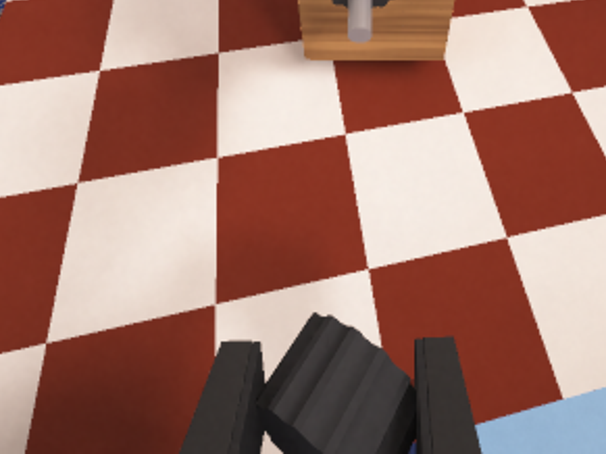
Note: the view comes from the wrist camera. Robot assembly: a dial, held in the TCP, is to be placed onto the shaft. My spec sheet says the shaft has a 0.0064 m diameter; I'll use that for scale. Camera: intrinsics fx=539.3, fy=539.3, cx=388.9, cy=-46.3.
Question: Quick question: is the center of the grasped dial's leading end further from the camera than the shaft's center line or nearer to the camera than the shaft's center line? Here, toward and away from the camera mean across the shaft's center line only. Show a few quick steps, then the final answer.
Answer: Leading end at (364, 365), shaft at (359, 35)
Gap along the axis ≈ 68.9 mm
Pushed straight on, it lands at (368, 38)
Its miss has a component of 3.2 px further from the camera
Scale that way ≈ 2.36 px/mm
Offset = 3.2 / 2.36 = 1.4 mm
Final answer: Further

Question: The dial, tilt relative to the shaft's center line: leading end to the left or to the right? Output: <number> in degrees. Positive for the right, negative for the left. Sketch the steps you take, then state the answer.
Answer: Leading end at (364, 365)
10 mm back along its center line: (328, 429)
If it were straight, that would be at (363, 444)
The difference has a component of 34.9 px to the left
At about 6.41 px/mm, that's 34.9 / 6.41 = 5.4 mm
Its back end leans asin(5.4 / 10) = 33° that way, so its leading end points to the right
Final answer: 33

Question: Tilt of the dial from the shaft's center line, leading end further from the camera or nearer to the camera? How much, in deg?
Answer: 9 deg further
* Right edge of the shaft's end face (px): (371, 35)
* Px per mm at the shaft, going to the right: 3.9
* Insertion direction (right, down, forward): [-0.02, -0.69, 0.72]
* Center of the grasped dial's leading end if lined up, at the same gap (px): (350, 363)
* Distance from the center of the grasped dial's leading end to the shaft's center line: 2.7 mm
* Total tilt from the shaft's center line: 34 deg
